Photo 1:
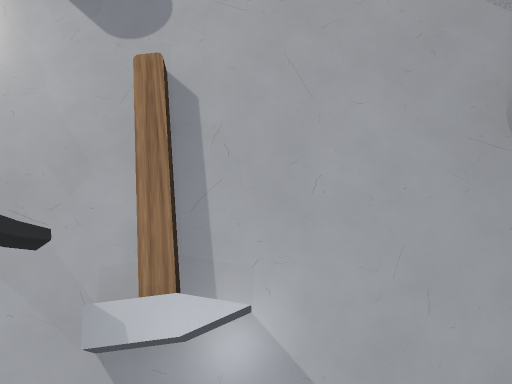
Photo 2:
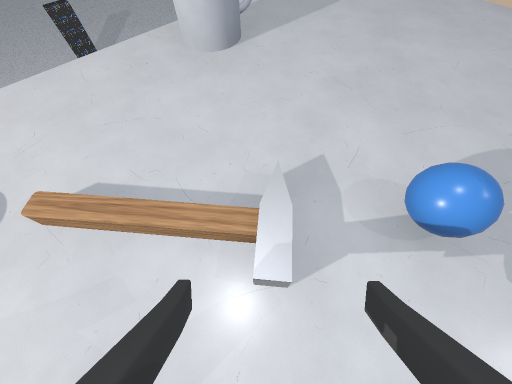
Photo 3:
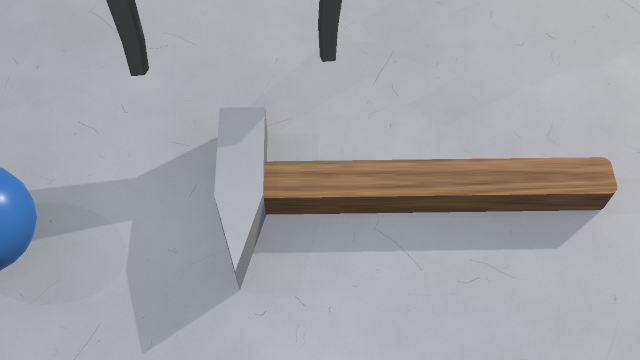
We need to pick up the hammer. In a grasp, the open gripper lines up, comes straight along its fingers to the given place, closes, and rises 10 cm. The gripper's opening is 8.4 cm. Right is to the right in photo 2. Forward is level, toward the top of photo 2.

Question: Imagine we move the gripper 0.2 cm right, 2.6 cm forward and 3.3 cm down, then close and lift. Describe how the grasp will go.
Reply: It's held firmly, and lifts cleanly.

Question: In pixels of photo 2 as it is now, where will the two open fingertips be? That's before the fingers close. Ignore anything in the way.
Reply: [211, 258] and [338, 259]

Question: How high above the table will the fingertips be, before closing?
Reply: 1.0 cm

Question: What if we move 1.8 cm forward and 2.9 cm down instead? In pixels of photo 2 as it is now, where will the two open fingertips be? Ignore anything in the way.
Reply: [207, 270] and [339, 271]

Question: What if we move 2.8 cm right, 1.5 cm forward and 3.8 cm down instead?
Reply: [250, 276] and [378, 277]

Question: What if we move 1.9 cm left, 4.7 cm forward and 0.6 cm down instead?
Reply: [173, 211] and [310, 212]
